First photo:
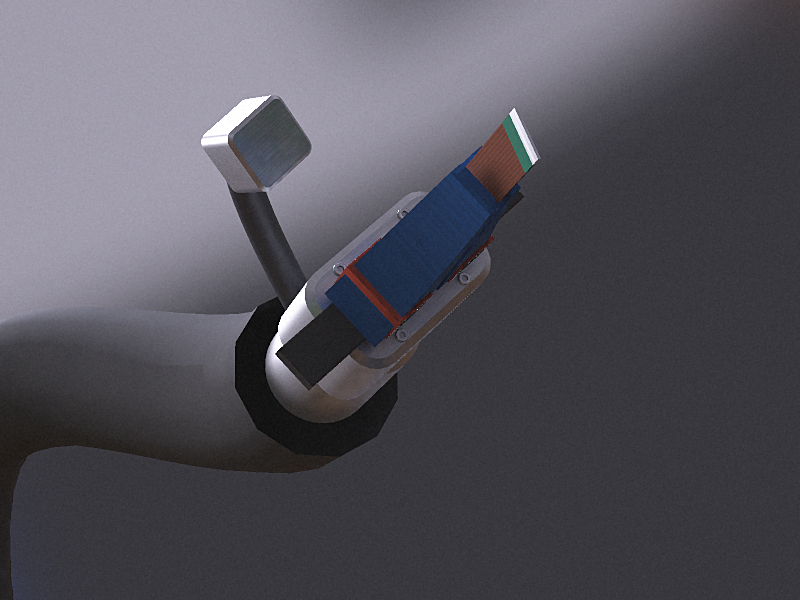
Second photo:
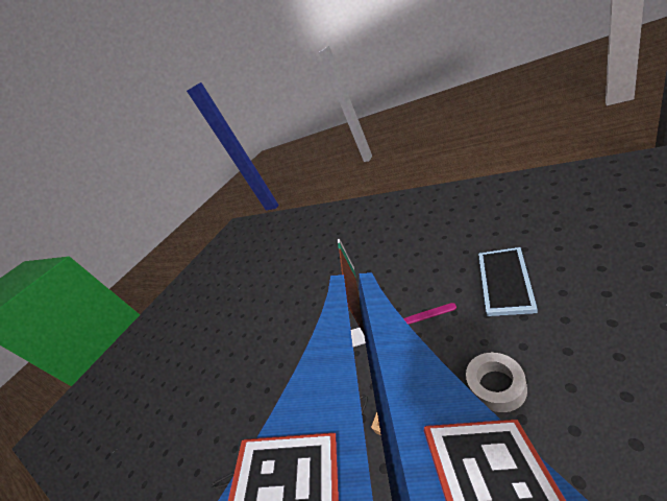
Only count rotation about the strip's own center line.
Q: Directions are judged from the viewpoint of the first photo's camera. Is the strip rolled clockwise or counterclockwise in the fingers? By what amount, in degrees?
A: 21.6 deg clockwise
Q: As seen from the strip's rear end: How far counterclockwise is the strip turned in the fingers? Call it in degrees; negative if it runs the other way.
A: +21.6
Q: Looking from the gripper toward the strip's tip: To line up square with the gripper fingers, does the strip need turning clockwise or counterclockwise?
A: clockwise
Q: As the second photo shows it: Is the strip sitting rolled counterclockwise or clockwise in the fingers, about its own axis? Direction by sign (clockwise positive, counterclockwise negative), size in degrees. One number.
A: -21.6
